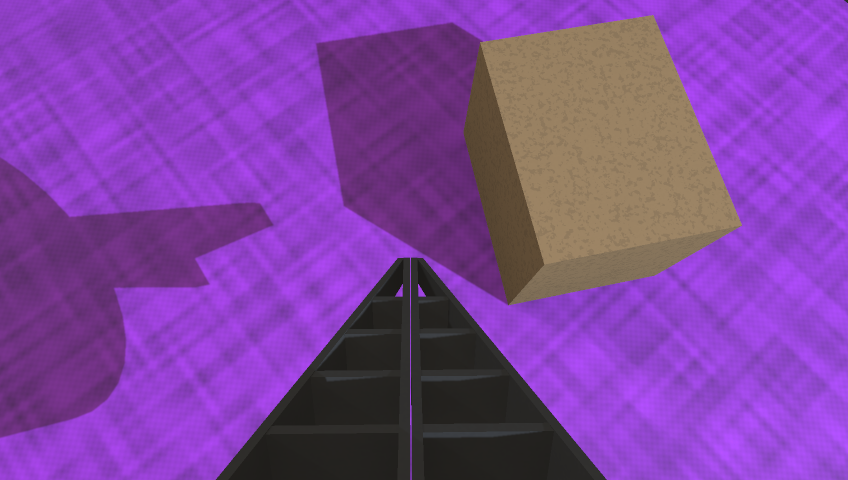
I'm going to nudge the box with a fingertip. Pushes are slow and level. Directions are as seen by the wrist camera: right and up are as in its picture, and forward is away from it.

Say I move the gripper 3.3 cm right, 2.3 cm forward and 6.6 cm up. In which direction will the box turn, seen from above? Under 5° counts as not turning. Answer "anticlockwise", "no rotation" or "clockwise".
clockwise
